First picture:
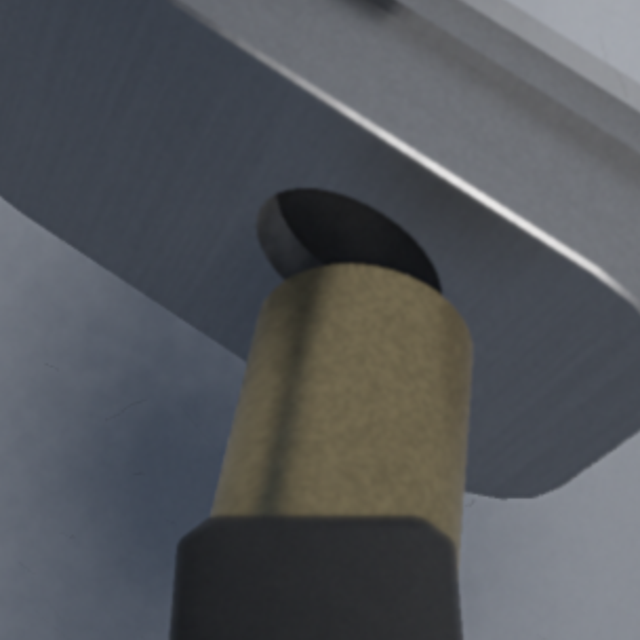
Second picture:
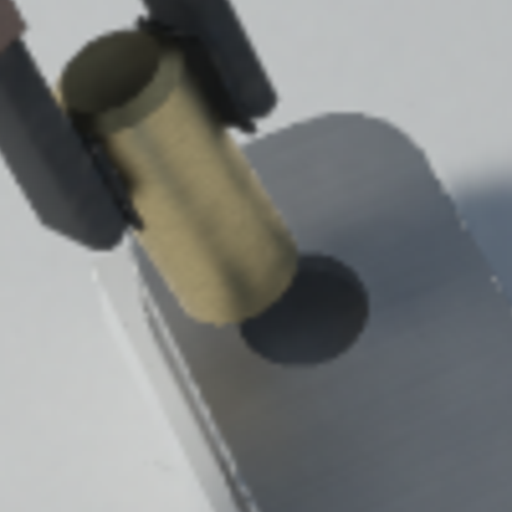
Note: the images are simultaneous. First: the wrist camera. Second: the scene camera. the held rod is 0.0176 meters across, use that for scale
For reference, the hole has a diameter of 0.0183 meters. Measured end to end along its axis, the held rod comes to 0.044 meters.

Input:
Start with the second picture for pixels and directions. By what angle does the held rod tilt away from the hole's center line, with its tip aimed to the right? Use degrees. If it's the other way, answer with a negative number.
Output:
15
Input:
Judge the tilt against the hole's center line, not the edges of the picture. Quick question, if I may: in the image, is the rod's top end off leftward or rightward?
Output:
It is off 15° leftward.
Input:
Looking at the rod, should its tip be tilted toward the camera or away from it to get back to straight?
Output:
away
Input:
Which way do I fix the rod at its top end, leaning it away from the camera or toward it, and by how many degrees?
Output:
Toward the camera, 9°
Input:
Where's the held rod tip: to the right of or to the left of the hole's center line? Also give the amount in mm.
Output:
Left, 7 mm
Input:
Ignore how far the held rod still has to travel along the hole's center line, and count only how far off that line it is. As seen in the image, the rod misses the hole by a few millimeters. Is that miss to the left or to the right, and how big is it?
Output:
To the left, 7 mm
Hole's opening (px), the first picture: (346, 261)
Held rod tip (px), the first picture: (366, 323)
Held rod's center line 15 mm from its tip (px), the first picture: (342, 486)
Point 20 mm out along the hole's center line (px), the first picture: (245, 452)
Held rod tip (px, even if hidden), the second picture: (242, 279)
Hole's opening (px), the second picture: (302, 309)
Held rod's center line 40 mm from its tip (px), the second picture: (124, 92)
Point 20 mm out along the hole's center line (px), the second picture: (289, 230)
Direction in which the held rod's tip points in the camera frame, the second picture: [0.28, 0.62, 0.73]
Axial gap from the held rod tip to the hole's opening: 8 mm
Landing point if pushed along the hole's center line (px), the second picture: (248, 311)
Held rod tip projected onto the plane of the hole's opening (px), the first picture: (404, 247)
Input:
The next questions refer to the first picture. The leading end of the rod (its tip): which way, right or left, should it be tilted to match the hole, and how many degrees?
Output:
Right, 14°
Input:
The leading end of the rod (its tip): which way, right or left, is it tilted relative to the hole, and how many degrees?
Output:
Left, 14°
